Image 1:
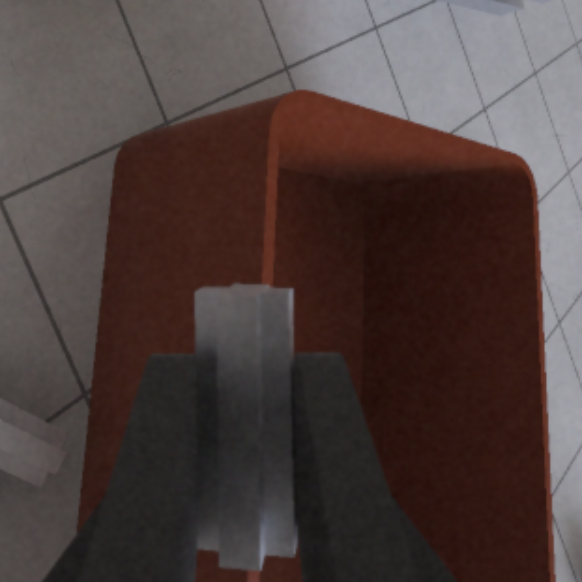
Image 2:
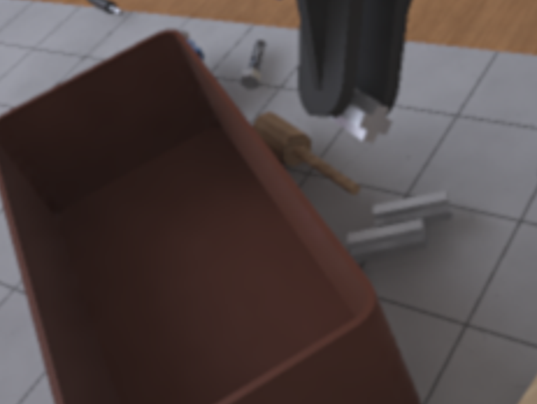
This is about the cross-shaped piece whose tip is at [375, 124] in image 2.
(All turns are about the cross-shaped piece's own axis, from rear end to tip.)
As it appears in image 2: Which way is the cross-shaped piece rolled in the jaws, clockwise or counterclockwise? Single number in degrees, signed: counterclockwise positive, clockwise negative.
-10
